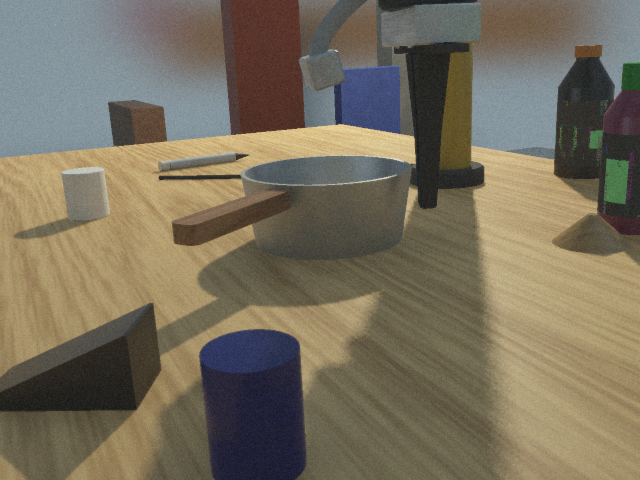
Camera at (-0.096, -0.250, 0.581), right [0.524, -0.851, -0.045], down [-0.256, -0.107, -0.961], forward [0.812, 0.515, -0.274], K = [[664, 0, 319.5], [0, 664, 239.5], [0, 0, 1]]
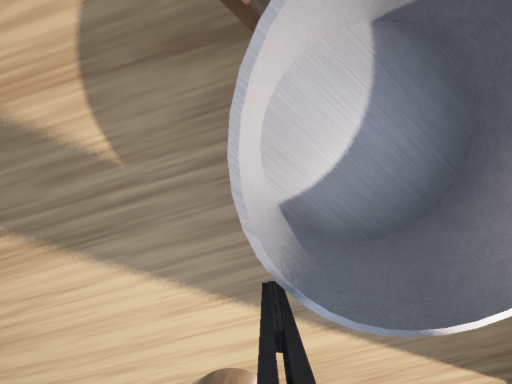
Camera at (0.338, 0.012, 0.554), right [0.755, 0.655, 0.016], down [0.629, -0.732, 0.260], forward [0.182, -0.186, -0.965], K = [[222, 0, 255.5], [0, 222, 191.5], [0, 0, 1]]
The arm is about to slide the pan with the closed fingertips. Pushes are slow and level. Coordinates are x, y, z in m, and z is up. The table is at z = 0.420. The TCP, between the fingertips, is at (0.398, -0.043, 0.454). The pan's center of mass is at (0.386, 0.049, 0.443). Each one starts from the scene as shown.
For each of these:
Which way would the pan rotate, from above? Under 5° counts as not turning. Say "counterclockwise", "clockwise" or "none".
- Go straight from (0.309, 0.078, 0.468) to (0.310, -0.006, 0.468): counterclockwise
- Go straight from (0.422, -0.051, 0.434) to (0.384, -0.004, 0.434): clockwise
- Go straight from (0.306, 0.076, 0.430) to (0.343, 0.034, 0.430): counterclockwise
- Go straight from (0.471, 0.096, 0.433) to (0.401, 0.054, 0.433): none
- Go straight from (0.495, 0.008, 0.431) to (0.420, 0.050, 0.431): counterclockwise
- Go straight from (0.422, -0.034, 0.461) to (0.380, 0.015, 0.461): clockwise
